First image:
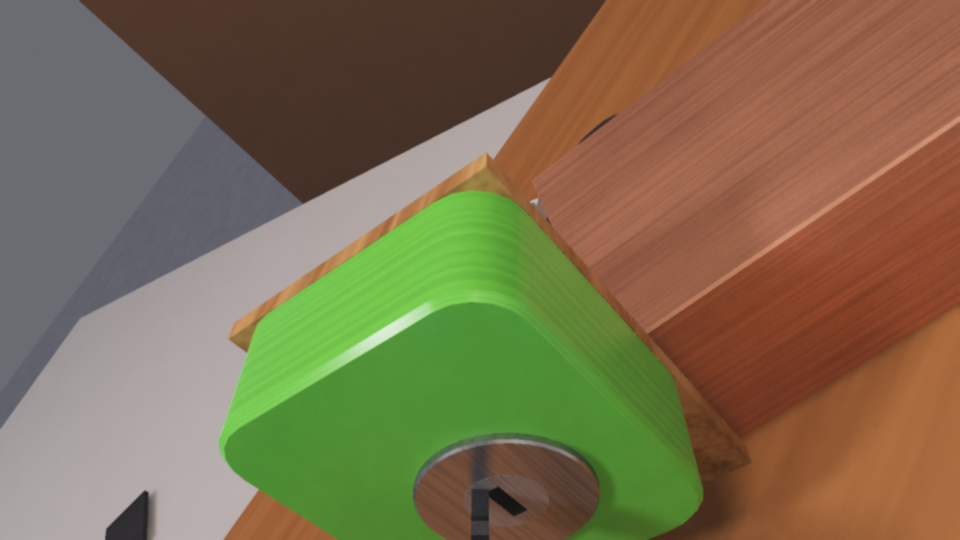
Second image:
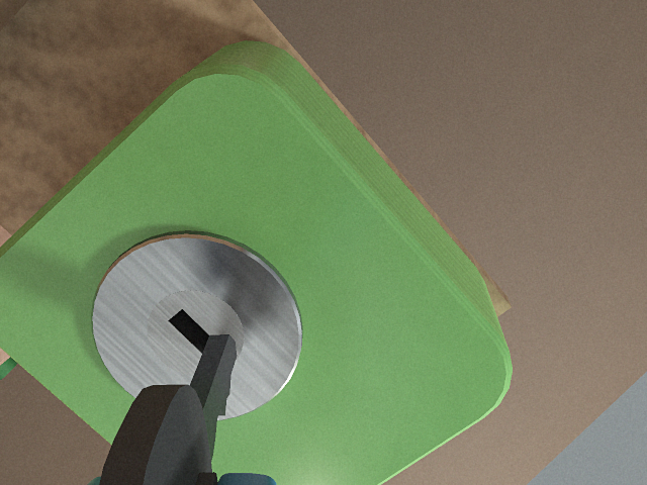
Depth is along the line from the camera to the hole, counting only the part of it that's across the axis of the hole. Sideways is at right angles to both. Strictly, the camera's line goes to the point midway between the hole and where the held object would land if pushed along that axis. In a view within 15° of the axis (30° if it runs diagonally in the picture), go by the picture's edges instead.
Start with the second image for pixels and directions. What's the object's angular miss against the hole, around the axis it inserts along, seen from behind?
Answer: 38 degrees clockwise
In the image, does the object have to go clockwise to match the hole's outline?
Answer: No.
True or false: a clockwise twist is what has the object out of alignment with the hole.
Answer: True
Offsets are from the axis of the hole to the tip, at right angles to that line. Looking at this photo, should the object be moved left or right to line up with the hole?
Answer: It should be moved left.
